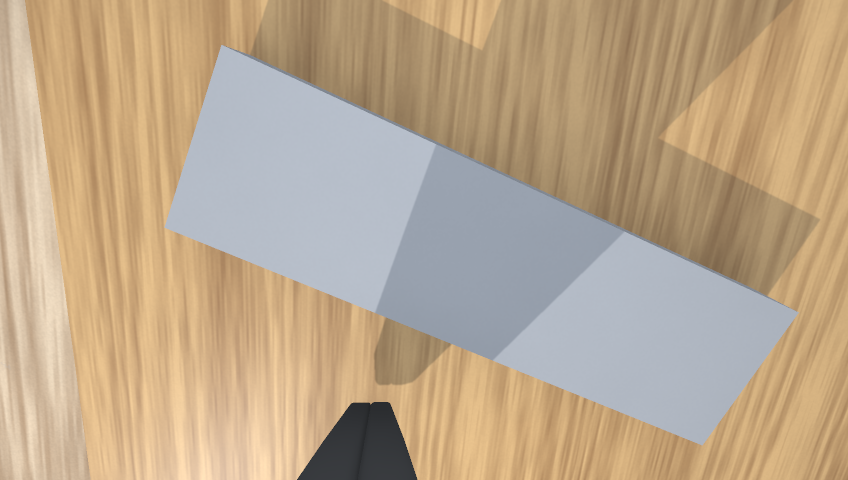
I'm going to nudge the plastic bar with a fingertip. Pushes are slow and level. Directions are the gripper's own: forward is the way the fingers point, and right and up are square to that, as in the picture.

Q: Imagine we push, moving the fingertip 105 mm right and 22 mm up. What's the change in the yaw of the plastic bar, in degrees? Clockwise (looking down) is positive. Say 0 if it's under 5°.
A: -19
